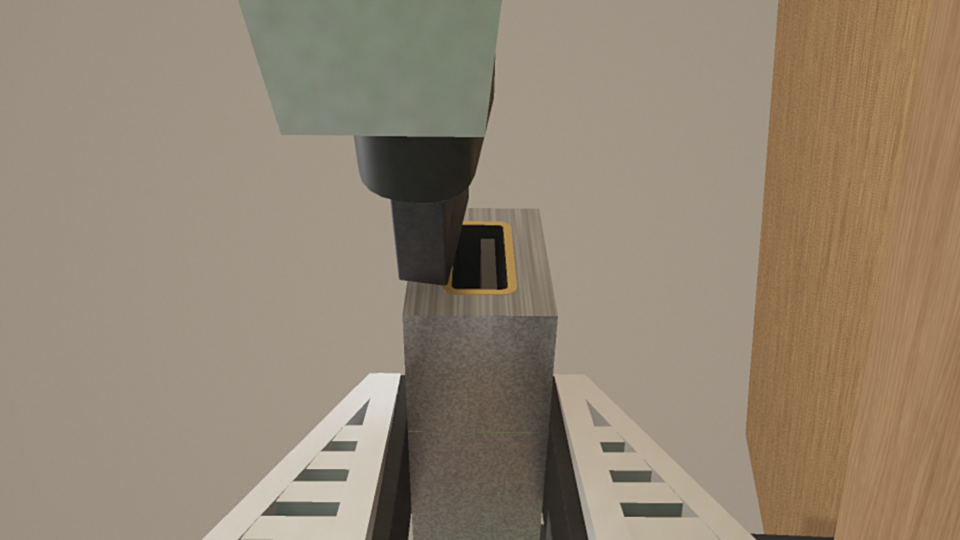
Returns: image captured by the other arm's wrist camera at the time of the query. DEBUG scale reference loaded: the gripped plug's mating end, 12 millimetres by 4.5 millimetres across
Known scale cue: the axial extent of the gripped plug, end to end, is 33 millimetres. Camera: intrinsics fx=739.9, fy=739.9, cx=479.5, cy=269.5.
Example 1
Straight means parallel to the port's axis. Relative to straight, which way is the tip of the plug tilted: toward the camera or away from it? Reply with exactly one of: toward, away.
away
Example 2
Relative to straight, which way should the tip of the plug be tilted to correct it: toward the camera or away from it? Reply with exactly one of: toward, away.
toward
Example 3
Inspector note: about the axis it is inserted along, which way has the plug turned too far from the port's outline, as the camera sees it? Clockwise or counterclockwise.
clockwise
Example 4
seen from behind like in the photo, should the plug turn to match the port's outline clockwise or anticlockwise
anticlockwise
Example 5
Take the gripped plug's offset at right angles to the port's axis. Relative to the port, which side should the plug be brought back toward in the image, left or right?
Right
